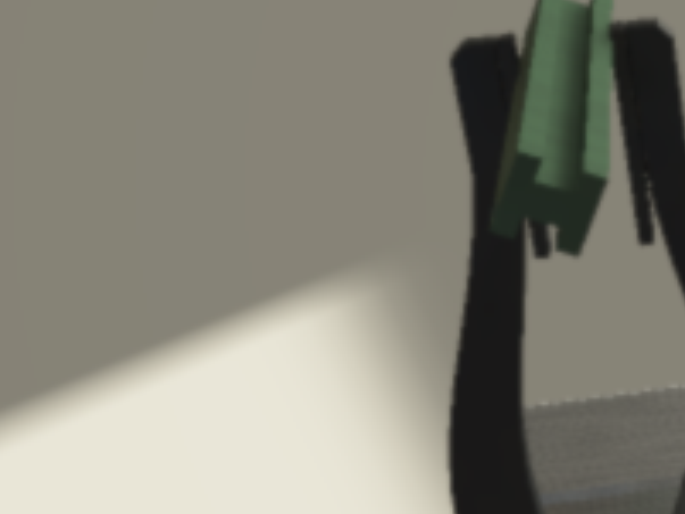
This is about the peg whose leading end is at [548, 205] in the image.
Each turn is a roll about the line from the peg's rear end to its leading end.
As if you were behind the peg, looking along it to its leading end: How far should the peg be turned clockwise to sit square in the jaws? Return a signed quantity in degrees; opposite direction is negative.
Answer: 27
